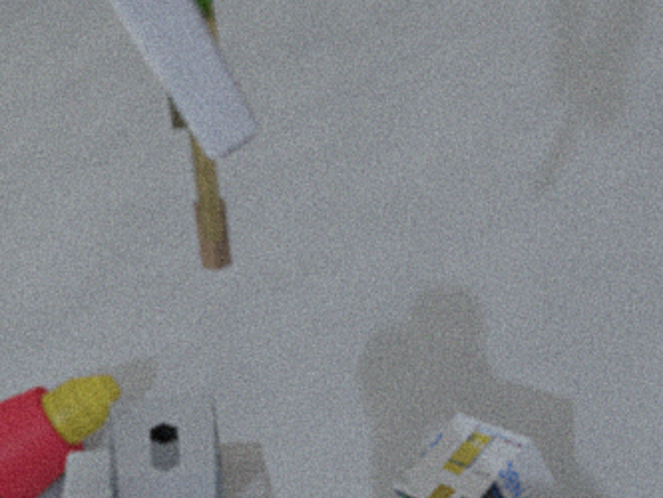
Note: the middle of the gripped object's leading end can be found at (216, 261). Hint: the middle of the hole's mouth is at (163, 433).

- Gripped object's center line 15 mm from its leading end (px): (203, 158)
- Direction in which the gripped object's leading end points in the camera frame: [0.10, 0.71, 0.70]
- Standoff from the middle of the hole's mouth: 29 mm
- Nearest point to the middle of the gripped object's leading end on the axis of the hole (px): (152, 264)
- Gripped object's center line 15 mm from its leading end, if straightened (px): (214, 152)
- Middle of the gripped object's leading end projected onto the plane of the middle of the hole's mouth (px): (219, 429)

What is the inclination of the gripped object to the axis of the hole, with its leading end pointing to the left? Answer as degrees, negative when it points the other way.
-5

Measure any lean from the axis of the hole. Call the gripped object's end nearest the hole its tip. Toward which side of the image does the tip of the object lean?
Right

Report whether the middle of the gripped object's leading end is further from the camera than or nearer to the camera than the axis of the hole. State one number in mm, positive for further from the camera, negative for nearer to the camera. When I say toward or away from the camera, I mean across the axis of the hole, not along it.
0

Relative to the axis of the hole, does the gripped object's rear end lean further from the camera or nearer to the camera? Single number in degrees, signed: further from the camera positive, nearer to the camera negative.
-4
